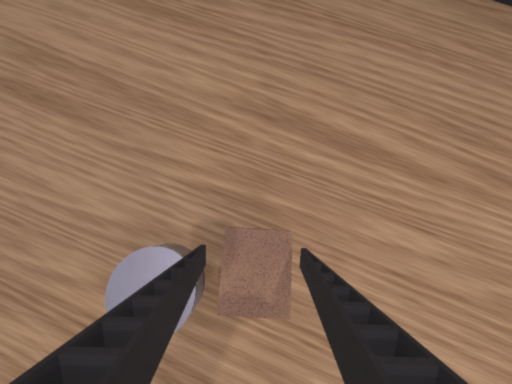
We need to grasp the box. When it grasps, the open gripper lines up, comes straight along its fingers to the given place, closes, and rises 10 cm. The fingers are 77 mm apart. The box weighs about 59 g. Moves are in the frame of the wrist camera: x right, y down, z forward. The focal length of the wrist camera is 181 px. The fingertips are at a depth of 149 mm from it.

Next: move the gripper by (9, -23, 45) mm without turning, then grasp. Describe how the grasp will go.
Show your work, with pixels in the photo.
Open fingertips: (226, 218) and (298, 221)
Their height above the table: 28 mm
Way in: clear.
The fingers overlap it by 28 mm from their tips.
Width at the pads: 63 mm
Once gripped, the pads press on it head-on.
Weight: about 59 g
Center of mass: (256, 265)
The pads can hold that.
Answer: It's held firmly, and lifts cleanly.
